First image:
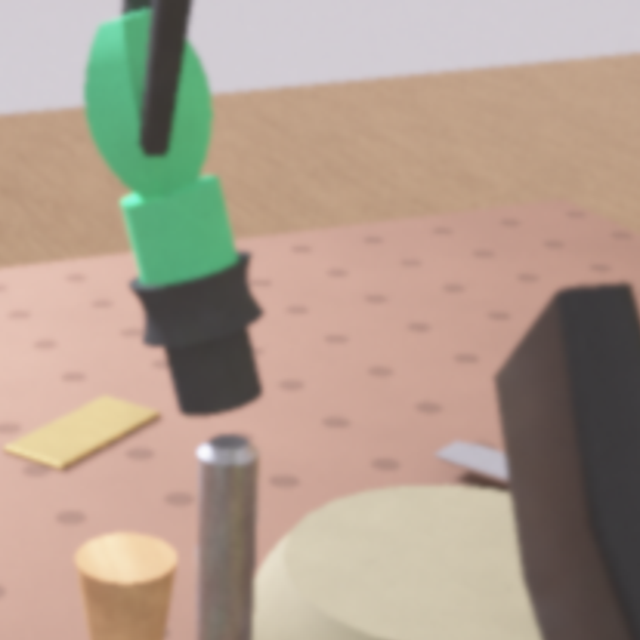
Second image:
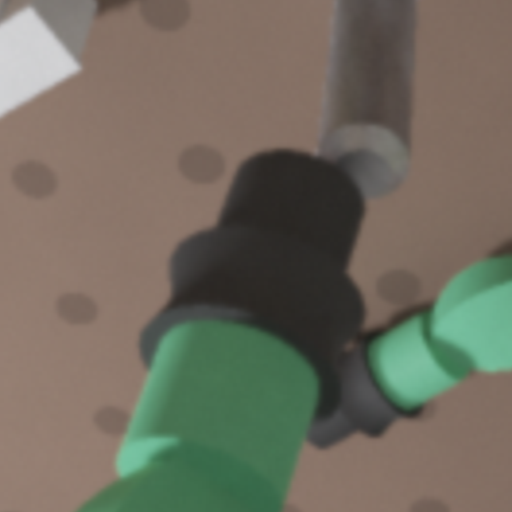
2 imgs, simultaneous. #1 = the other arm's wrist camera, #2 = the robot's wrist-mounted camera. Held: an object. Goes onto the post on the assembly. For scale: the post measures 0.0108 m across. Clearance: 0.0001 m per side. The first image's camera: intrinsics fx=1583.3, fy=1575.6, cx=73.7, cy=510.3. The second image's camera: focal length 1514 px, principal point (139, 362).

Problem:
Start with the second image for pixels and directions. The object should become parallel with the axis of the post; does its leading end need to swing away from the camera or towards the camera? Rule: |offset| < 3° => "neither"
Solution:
Away
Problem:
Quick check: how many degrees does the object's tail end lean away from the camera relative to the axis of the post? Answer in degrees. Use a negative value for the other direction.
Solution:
13
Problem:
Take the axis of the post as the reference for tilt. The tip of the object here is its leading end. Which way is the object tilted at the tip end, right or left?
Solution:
Right
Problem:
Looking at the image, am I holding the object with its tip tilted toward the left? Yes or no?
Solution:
No
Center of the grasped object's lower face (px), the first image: (221, 402)
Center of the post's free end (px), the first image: (229, 441)
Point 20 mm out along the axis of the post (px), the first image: (231, 335)
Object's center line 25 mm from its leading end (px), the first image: (188, 267)
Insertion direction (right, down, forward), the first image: [0.02, 0.89, 0.46]
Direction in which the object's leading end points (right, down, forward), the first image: [0.25, 0.92, 0.31]
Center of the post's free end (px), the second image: (361, 173)
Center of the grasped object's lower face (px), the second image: (299, 195)
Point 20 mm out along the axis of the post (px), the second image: (352, 288)
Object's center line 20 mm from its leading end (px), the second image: (250, 336)
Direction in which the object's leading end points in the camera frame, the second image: [0.31, -0.80, 0.51]
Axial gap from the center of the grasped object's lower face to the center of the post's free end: 4.6 mm
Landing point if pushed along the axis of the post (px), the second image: (302, 170)
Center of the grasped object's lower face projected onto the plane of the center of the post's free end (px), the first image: (220, 426)
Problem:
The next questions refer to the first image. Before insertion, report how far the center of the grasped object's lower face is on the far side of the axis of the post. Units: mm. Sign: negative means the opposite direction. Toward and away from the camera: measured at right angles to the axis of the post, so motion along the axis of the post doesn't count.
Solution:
6.6
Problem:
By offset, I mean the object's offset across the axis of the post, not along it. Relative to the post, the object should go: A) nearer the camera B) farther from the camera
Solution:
A
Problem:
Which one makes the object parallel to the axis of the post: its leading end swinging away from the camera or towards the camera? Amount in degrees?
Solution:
7° away
